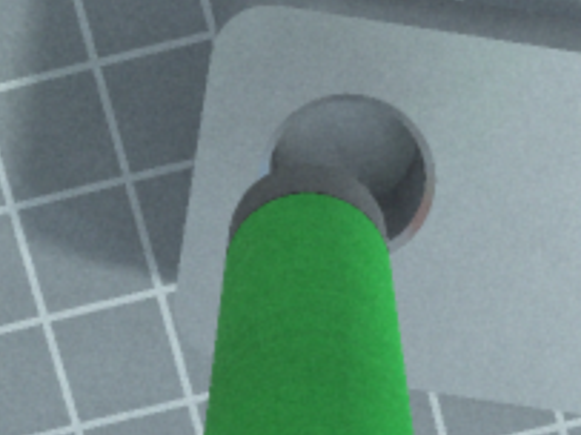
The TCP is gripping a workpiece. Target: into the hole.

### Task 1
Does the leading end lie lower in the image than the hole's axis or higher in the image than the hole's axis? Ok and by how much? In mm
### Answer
Higher, 3.3 mm

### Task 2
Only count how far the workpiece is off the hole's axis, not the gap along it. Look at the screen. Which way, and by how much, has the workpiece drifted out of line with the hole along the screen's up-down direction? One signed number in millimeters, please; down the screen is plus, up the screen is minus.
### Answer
-3.3 mm

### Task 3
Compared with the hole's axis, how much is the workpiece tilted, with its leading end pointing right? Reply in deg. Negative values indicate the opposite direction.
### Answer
0.0

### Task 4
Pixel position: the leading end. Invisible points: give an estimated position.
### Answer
[307, 237]

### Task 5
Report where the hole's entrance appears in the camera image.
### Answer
[347, 180]

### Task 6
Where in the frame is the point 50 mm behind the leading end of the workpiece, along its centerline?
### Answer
[308, 382]

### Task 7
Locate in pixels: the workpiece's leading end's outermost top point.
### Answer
[307, 169]

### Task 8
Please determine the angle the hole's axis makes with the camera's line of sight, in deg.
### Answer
14.3°

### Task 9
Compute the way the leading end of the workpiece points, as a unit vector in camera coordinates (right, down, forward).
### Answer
[0.01, -0.25, 0.97]

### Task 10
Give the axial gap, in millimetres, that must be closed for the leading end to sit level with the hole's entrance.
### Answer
Hard to tell when looking along the axis: roughly 34 to 65 mm. A side view would settle it.

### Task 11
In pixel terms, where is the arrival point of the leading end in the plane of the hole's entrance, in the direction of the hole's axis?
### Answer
[307, 156]

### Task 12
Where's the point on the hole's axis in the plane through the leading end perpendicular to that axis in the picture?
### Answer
[353, 265]

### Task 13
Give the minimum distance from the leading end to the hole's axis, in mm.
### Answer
6.3 mm

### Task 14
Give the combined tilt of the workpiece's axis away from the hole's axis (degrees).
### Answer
0.0°
